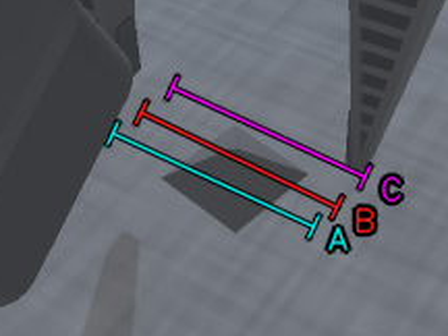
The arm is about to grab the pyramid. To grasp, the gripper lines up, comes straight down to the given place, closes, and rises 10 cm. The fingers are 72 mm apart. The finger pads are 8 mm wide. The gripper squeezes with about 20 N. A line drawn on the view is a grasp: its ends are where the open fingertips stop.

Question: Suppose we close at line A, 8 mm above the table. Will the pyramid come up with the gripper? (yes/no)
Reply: no
